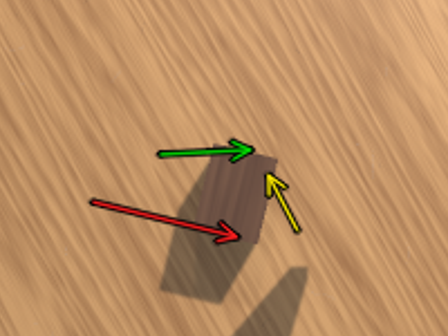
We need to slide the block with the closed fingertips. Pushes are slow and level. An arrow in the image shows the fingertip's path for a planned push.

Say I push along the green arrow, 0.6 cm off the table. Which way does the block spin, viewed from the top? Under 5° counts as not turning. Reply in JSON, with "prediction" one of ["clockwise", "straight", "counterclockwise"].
{"prediction": "clockwise"}
